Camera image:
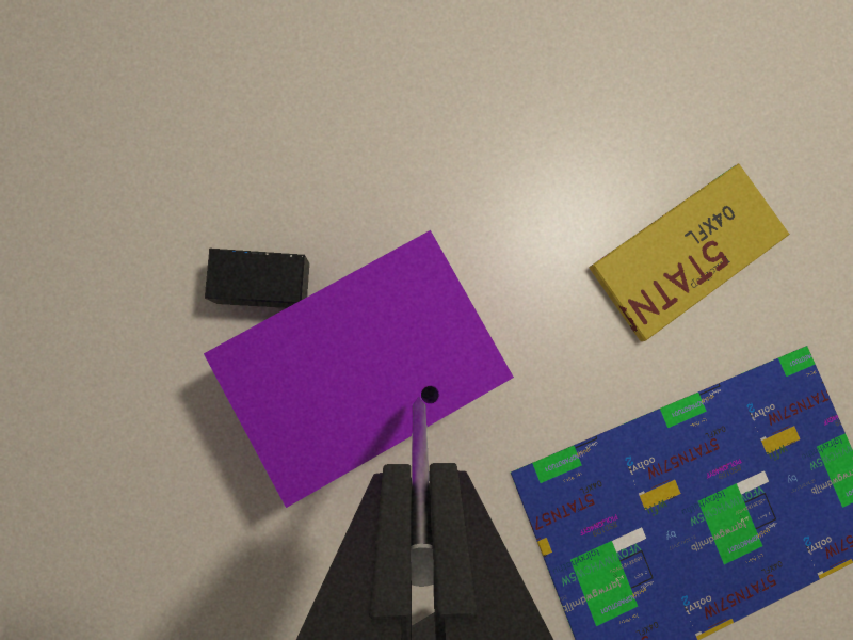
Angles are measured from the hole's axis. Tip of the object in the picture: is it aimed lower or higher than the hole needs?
higher

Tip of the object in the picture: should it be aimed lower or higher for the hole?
lower

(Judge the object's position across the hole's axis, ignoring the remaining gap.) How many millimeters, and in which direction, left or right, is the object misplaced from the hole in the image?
3.8 mm, left

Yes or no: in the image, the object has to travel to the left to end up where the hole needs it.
No

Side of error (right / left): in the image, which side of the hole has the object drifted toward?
Left
